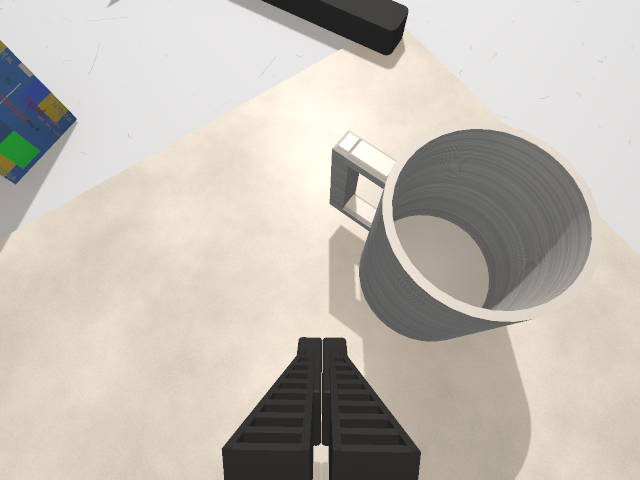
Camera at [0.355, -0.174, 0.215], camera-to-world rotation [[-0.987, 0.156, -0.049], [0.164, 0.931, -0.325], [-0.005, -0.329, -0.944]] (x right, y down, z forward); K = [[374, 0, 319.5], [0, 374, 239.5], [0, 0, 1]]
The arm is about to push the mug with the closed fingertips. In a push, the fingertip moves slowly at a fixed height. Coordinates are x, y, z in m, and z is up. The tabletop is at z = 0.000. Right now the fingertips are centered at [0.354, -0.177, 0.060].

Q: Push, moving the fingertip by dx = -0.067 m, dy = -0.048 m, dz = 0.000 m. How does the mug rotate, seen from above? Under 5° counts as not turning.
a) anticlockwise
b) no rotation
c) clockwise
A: b

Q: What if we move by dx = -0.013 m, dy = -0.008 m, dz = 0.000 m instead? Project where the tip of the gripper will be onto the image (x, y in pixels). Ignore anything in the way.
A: [350, 333]

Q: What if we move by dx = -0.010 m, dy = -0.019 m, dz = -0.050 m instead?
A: [334, 322]

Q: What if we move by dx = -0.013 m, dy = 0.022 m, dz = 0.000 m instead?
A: [366, 415]

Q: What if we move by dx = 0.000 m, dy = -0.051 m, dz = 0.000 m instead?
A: [302, 239]

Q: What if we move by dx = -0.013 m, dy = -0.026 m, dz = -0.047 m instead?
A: [337, 308]

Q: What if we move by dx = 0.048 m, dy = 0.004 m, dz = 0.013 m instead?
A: [189, 395]

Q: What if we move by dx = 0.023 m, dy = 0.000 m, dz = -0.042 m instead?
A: [276, 370]

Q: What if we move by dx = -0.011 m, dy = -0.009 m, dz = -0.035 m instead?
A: [341, 339]
